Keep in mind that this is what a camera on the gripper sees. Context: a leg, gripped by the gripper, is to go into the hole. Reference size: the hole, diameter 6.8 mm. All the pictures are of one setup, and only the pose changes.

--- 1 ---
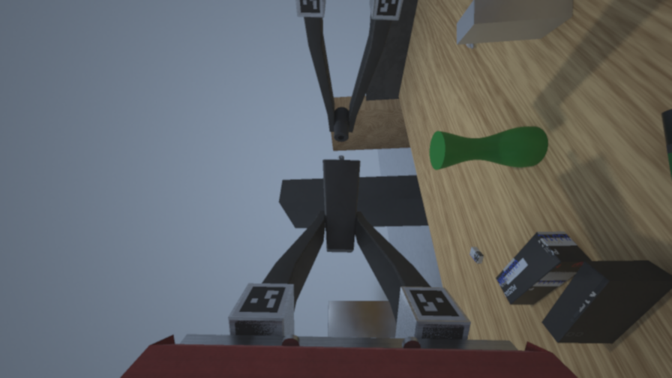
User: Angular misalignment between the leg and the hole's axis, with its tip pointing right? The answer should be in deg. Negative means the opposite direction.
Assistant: 0

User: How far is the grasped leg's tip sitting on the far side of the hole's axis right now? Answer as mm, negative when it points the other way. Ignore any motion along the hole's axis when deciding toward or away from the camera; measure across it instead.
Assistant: 0.0

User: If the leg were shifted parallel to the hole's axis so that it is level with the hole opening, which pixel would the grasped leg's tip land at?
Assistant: [341, 137]

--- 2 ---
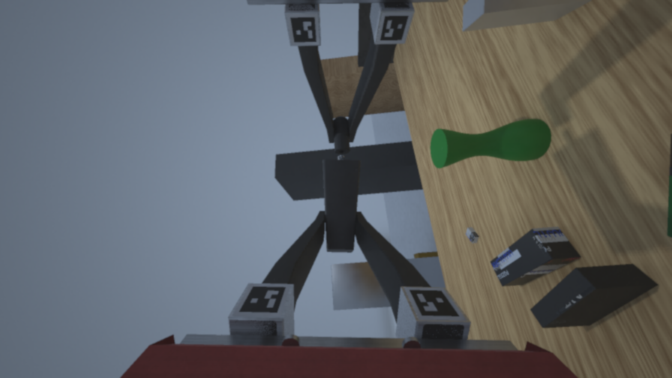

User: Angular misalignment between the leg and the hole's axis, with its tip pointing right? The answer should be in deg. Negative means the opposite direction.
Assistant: 4

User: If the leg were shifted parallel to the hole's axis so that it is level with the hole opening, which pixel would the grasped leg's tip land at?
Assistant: [340, 151]

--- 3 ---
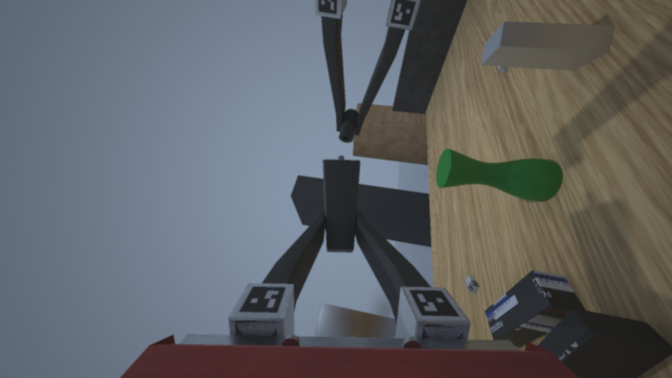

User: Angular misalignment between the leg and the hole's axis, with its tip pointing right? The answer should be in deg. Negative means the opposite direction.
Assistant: -11

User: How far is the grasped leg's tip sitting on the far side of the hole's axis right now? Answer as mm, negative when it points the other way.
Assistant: -2.6

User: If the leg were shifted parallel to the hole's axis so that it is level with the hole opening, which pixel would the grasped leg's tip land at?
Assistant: [345, 136]

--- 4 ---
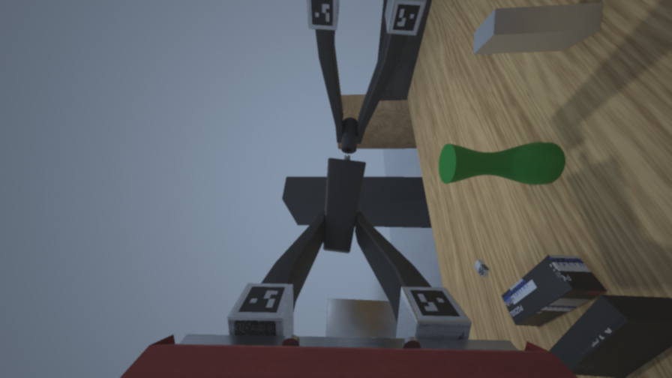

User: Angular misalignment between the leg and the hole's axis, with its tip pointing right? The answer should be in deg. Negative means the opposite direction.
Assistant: 3

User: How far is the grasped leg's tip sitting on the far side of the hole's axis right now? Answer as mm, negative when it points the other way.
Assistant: -0.5

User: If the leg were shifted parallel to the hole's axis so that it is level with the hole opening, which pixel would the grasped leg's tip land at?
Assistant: [347, 149]

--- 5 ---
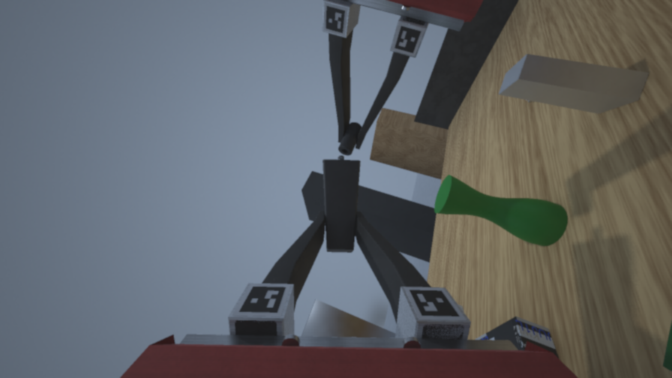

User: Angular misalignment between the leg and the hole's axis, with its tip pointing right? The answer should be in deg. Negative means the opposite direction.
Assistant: -21

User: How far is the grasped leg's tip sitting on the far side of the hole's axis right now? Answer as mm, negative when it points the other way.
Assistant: -8.1

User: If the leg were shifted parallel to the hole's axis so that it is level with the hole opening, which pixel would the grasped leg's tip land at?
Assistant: [345, 146]

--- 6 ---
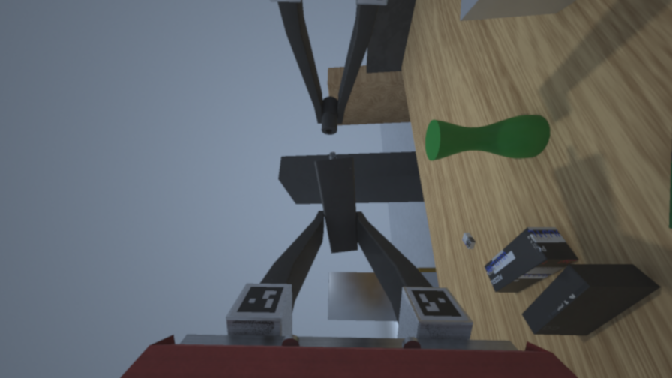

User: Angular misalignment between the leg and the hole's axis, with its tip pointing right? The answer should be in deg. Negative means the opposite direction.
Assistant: -8

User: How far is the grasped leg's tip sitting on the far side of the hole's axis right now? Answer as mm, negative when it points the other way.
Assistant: 0.8

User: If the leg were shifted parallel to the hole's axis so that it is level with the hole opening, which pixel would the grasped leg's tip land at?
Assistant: [333, 131]

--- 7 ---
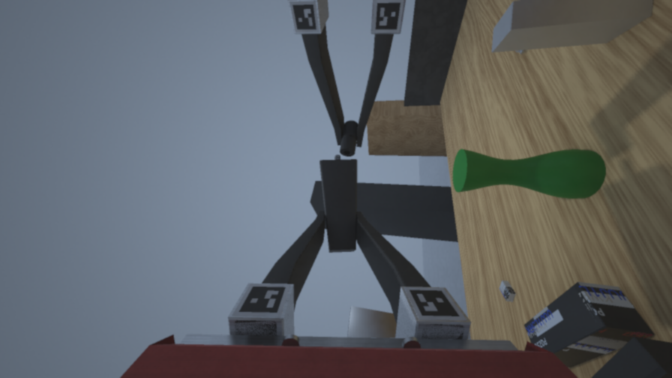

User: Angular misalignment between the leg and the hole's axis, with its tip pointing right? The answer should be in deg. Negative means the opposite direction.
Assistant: -12

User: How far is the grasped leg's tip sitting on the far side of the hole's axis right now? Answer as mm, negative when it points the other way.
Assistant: 0.9

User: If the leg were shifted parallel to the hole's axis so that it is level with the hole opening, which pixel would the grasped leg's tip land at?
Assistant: [338, 151]

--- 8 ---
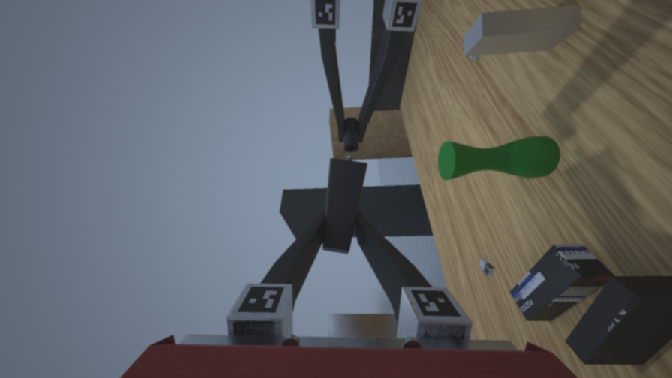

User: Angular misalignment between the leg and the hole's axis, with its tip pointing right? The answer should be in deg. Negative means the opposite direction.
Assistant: 8

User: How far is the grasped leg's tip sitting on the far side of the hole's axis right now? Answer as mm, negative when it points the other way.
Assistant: -0.2

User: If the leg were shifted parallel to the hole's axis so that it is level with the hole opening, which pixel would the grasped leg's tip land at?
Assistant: [349, 148]
